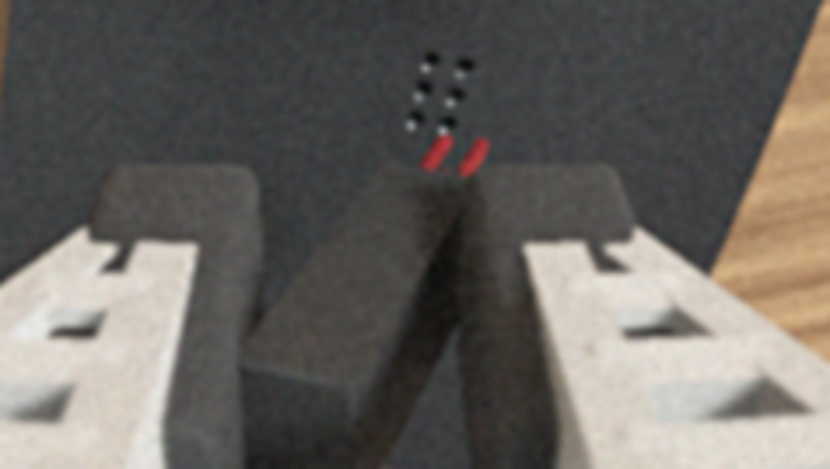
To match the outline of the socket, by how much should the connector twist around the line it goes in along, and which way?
Clockwise, 13.1°.
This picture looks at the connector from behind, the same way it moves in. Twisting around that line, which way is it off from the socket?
Counterclockwise.
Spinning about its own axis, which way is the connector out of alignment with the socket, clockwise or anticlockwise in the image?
It's out anticlockwise.
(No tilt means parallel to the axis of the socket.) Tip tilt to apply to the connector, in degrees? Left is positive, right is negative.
+19.0°
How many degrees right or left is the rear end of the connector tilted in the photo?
19.0° left.
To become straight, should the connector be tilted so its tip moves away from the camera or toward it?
It should be tilted so its tip moves toward the camera.
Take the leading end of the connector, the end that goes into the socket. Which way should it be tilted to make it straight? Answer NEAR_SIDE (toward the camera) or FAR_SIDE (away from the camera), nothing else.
NEAR_SIDE
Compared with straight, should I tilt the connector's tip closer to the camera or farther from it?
Closer to the camera.
